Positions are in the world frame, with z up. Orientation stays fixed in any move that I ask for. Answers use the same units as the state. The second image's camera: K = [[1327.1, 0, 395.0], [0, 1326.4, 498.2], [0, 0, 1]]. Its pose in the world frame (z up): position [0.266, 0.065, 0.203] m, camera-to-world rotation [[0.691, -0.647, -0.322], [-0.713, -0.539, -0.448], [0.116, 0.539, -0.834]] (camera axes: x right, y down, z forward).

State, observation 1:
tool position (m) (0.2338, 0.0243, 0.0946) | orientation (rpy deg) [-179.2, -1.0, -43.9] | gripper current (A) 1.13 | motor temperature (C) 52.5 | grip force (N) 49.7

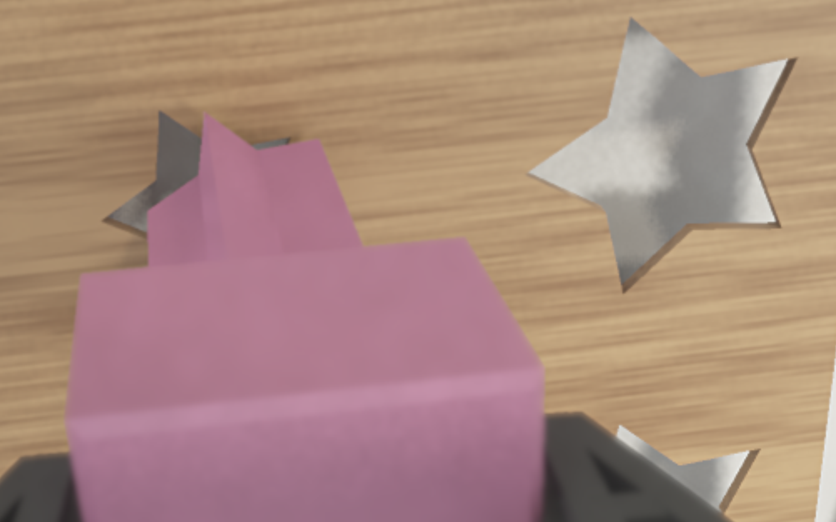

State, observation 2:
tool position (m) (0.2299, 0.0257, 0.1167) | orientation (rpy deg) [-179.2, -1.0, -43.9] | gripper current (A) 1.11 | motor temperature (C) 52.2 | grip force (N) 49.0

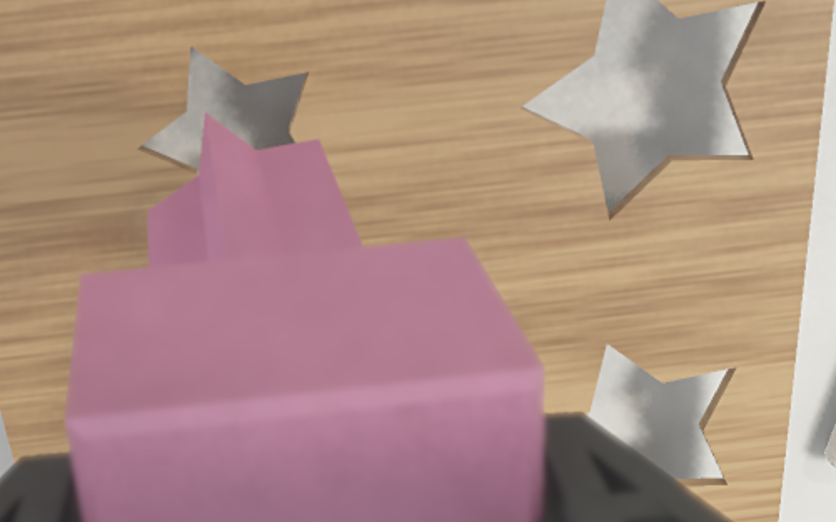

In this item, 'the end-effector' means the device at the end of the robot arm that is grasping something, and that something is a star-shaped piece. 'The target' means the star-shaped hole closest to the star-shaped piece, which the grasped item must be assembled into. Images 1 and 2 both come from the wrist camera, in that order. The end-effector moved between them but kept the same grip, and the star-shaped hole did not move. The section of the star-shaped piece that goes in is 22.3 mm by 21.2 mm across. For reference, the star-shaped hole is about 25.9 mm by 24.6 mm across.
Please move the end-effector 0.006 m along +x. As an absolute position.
(0.2359, 0.0257, 0.1167)
